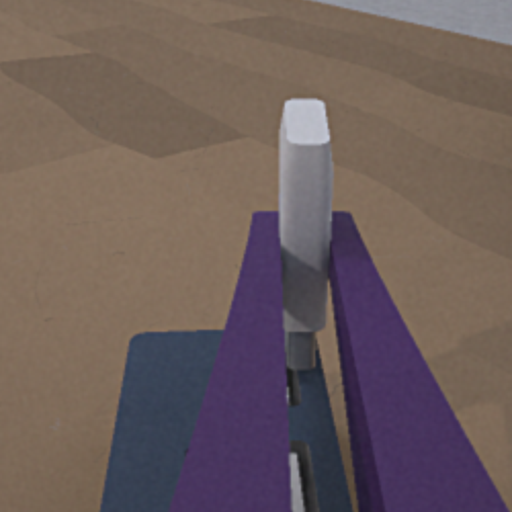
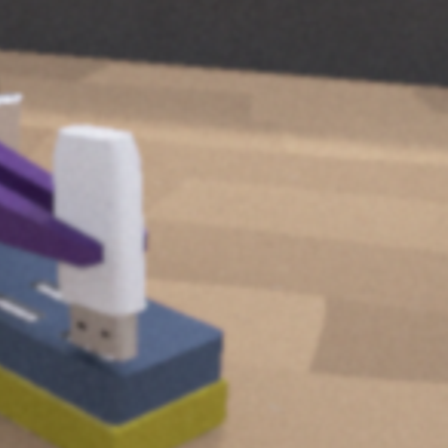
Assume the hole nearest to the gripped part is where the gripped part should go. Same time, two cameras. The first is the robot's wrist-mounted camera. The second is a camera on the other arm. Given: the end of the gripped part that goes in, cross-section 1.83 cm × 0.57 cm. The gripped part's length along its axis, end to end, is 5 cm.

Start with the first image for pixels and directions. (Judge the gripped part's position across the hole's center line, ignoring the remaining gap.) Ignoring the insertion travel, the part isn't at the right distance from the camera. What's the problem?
It's too far from the camera.
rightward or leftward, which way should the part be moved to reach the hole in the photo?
leftward
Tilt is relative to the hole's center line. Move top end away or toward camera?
away
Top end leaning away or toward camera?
toward
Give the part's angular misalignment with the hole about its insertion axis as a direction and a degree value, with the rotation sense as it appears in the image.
clockwise 4 deg
